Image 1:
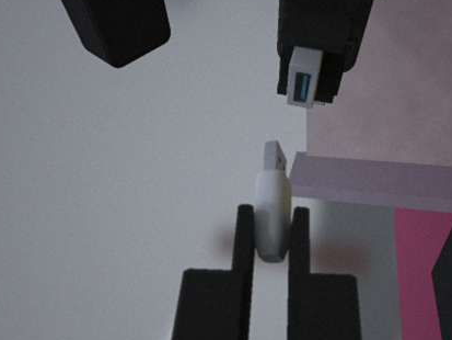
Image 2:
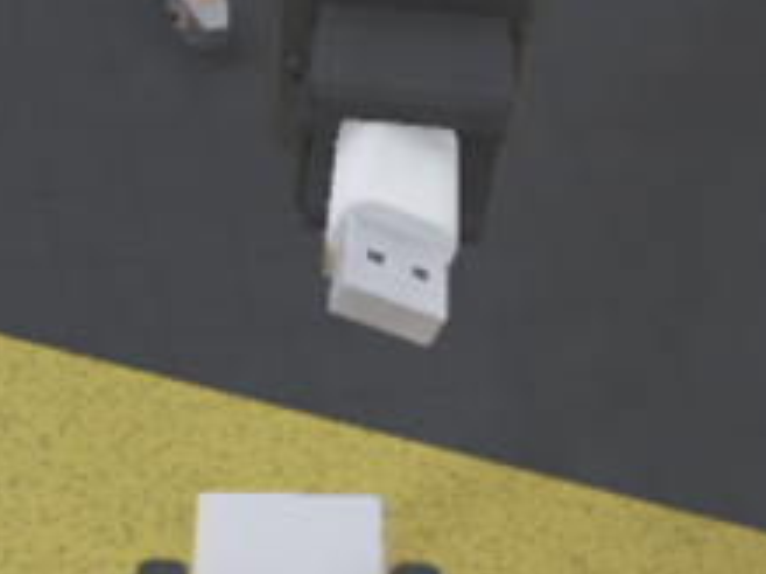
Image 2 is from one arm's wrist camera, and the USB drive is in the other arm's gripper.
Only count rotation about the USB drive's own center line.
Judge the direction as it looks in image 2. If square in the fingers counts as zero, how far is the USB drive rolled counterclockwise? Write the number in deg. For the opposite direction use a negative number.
-18
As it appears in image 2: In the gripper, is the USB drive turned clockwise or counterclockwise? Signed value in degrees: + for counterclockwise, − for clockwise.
-18
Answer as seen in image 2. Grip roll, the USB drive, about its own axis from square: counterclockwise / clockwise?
Clockwise
